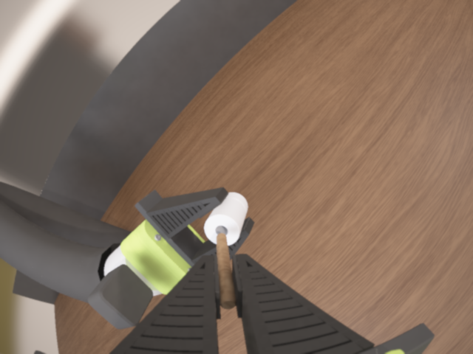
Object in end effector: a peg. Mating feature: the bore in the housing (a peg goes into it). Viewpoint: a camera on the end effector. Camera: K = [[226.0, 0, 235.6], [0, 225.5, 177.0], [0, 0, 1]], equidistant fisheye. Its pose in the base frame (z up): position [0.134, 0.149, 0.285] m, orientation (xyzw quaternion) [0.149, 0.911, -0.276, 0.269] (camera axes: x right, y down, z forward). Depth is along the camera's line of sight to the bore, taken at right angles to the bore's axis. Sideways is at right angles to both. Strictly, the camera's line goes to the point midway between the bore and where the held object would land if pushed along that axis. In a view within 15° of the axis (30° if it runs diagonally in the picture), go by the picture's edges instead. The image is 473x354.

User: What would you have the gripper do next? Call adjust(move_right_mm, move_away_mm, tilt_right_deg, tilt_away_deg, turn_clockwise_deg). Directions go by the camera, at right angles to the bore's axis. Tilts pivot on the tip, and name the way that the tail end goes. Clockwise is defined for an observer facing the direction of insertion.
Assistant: adjust(-1.3, 1.2, -13, 10, 0)
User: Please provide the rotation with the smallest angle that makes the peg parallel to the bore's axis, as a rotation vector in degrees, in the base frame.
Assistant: [5, 11, -12]
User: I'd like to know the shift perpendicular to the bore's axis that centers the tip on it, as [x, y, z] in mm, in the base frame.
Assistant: [1.7, 0.0, 0.4]
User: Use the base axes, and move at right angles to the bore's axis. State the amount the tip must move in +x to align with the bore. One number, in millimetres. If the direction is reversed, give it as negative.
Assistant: 1.7
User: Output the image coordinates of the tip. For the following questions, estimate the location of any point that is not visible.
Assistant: [221, 237]
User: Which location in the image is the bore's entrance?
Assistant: [221, 231]
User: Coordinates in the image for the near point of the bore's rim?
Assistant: [223, 226]
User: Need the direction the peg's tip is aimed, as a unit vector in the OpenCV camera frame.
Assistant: [-0.10, -0.23, 0.97]
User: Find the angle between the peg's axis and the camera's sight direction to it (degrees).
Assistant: 29
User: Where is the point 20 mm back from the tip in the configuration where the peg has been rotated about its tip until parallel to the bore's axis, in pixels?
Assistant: [210, 260]
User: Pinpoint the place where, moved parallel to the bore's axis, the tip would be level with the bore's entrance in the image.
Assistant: [224, 230]
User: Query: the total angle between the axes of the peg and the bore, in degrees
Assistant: 17
